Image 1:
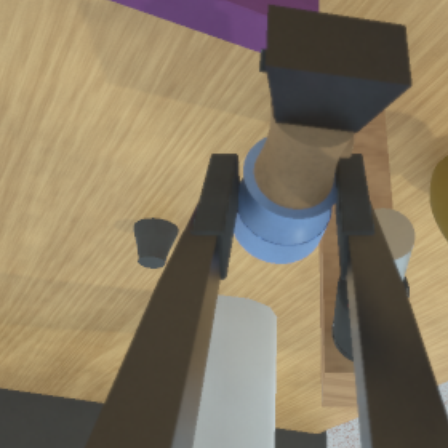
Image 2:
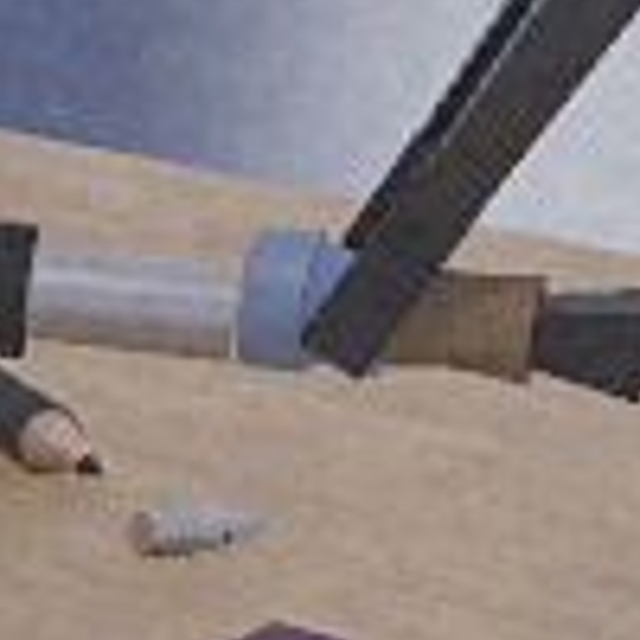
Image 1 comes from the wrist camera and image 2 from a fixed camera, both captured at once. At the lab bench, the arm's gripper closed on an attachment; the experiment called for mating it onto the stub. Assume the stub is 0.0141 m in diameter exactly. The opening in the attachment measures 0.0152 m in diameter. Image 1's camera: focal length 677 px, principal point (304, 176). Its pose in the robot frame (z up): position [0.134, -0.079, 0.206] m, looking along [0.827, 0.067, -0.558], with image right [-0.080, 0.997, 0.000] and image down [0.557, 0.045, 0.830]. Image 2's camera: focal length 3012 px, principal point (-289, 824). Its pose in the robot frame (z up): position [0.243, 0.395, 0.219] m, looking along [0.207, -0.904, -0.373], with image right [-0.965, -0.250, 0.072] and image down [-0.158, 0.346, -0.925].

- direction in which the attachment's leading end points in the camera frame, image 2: [-0.93, -0.18, 0.32]
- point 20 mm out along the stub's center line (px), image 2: (374, 329)
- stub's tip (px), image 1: (385, 233)
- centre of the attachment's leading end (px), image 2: (252, 295)
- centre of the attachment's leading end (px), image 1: (277, 221)
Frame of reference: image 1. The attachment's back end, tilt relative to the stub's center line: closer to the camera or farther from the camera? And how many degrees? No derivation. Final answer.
0 deg
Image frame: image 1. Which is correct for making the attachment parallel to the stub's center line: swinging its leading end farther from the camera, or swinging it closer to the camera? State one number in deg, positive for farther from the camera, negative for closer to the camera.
0
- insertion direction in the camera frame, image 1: [0.00, 0.56, 0.83]
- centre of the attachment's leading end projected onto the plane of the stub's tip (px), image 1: (277, 226)
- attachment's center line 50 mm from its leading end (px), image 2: (583, 336)
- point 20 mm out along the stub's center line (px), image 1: (395, 187)
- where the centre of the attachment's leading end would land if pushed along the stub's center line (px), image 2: (237, 293)
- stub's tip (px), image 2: (236, 314)
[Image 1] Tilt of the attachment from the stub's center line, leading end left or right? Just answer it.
left
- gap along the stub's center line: 0.0022 m
